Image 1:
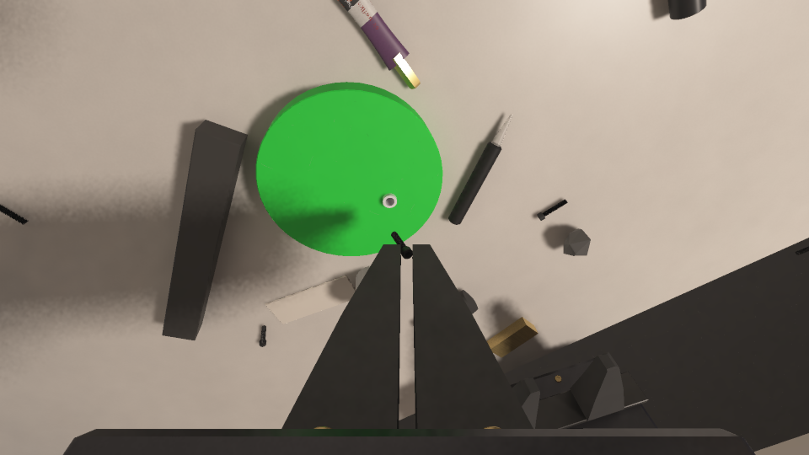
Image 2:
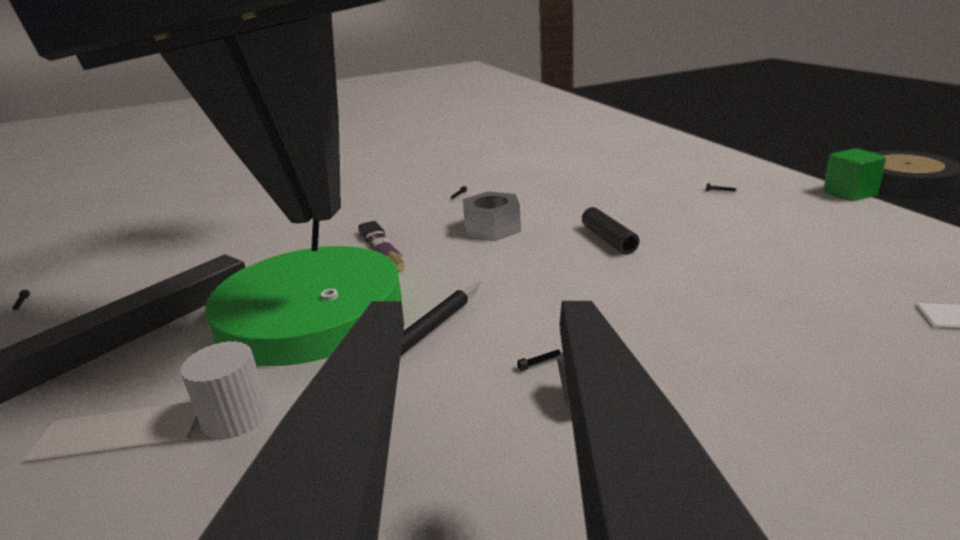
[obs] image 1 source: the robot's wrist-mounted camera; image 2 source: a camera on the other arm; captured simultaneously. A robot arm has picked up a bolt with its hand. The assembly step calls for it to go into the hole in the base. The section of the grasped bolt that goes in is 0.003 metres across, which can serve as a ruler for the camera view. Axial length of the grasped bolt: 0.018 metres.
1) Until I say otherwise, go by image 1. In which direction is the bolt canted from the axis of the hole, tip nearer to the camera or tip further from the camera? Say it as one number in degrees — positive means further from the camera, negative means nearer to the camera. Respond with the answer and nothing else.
4
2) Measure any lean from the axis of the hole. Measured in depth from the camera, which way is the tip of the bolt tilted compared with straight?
Away from the camera
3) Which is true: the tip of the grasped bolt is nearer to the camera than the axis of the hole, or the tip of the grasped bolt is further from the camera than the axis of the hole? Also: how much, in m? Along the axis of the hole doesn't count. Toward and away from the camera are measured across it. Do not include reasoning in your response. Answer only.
0.003 m further
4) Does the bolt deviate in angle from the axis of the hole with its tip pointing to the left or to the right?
left
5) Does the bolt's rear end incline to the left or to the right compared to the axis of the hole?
right
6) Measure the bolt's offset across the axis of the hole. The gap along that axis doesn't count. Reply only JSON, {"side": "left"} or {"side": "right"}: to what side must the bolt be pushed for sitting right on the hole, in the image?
{"side": "right"}
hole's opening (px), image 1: (389, 201)
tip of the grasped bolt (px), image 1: (394, 234)
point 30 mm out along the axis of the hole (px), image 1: (396, 237)
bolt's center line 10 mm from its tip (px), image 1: (401, 245)
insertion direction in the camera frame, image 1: [-0.13, -0.57, 0.81]
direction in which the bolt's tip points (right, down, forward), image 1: [-0.34, -0.45, 0.82]
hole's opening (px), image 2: (329, 292)
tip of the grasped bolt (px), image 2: (314, 250)
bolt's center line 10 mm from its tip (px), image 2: (315, 228)
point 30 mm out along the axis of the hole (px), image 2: (315, 231)
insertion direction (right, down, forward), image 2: [0.08, 0.88, 0.46]
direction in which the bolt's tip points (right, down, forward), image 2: [-0.16, 0.90, 0.41]
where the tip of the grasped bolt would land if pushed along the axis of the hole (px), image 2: (324, 296)
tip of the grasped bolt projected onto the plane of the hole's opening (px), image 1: (389, 207)
